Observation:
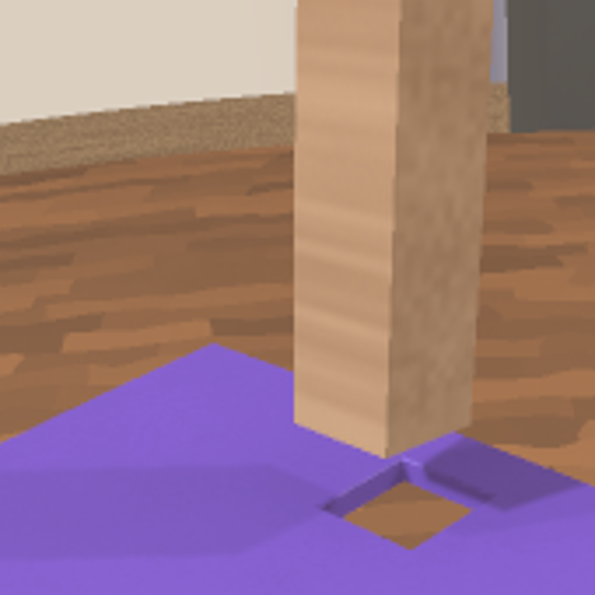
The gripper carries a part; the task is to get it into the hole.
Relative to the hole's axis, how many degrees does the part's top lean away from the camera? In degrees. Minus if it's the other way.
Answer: 6

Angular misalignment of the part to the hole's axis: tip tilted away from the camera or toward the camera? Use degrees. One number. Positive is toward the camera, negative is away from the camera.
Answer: 6

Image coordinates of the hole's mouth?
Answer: [406, 500]

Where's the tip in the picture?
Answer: [382, 423]

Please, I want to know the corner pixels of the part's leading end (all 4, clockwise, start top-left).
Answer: [293, 422], [379, 392], [470, 425], [385, 459]

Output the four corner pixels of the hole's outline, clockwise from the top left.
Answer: [319, 506], [402, 458], [493, 495], [411, 548]

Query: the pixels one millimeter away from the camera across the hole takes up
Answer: 4.9

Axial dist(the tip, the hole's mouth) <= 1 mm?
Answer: No

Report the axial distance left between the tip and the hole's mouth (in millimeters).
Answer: 9.1

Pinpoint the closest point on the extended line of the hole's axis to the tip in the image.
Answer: [402, 424]

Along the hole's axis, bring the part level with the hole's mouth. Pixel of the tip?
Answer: [387, 499]

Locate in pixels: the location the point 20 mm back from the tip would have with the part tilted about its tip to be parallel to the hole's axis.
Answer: [370, 237]
